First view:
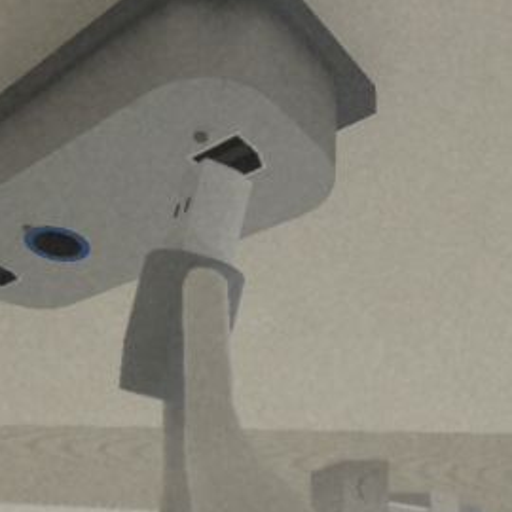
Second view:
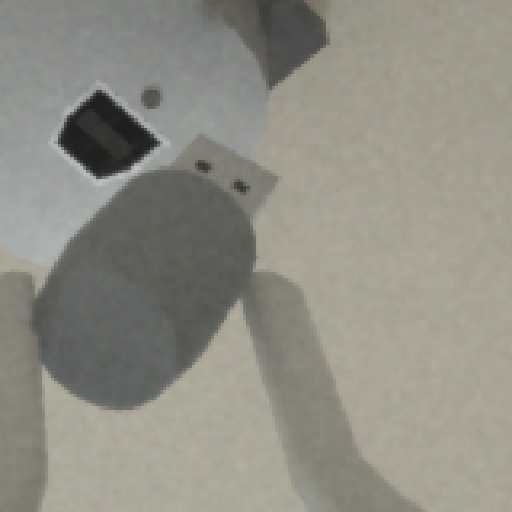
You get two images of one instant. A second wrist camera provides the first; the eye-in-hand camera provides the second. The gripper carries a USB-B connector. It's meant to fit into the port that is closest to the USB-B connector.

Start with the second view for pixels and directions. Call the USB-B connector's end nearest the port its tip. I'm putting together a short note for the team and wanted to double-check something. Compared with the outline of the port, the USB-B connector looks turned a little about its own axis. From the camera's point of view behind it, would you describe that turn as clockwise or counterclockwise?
Counterclockwise

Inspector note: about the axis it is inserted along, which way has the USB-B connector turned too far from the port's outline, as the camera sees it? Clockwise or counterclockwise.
counterclockwise

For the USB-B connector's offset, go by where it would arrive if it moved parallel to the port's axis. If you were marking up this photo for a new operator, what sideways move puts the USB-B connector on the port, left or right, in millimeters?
Left, 11.7 mm

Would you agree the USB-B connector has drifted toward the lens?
Yes

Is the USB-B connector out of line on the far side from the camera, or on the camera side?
On the camera side, 3.0 mm.

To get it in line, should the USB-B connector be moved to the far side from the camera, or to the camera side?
To the far side from the camera, 3.0 mm.

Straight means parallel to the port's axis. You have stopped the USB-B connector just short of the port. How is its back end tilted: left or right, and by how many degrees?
Left, 17°

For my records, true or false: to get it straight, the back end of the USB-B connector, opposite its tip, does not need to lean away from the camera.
False

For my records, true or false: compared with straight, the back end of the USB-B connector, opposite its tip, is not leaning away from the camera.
True

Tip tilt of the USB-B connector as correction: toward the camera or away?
As correction, the tip should be tilted 7° toward the camera.
